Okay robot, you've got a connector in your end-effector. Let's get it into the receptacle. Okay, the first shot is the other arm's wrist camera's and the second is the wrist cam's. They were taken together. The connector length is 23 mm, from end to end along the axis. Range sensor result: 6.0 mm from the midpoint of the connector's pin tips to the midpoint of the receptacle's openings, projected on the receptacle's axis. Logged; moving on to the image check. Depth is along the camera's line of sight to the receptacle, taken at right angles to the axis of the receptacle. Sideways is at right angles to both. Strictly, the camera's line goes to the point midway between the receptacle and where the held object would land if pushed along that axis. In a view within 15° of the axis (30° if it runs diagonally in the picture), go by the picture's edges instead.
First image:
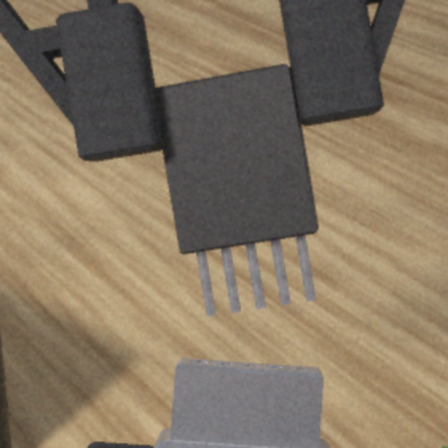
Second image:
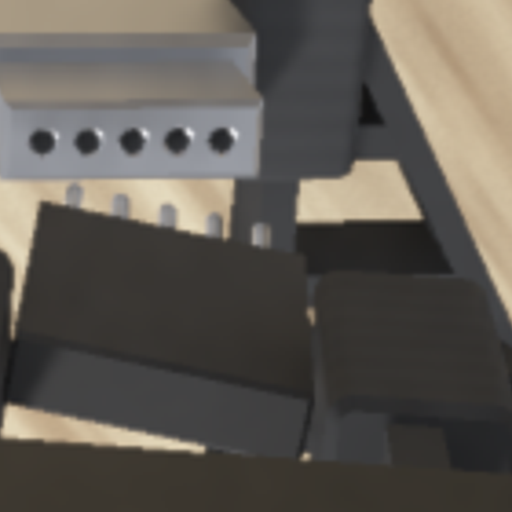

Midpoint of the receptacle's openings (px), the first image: [249, 365]
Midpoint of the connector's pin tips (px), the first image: [261, 308]
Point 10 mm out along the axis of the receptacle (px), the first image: [256, 266]
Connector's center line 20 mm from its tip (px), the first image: [227, 109]
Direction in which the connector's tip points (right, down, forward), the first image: [0.17, 0.99, 0.00]
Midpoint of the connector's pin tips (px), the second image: [167, 211]
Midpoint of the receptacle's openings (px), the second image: [133, 142]
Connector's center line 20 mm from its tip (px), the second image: [158, 369]
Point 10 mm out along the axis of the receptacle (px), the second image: [171, 205]
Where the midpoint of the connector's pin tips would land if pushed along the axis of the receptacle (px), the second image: [145, 173]
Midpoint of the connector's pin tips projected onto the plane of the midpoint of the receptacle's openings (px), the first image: [257, 368]

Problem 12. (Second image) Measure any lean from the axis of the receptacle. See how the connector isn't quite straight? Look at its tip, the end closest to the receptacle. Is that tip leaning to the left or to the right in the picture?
Right

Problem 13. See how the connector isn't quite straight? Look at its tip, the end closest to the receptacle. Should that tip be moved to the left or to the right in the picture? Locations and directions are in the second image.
Left

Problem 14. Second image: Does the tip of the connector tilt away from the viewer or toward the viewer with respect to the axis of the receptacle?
Away

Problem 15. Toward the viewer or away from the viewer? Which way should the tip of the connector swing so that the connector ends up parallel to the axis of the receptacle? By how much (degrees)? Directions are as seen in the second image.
Toward, 7°

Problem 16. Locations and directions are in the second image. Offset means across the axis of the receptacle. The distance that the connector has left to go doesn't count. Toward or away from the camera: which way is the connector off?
Away from the camera

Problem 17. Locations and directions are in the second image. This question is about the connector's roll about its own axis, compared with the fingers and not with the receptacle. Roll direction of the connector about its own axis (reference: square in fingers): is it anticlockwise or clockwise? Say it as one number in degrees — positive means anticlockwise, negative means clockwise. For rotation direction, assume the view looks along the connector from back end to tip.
-8

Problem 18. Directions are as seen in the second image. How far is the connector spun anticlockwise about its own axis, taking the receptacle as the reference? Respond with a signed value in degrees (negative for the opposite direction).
-8

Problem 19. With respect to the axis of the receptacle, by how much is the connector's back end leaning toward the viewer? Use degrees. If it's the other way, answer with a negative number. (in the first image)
1
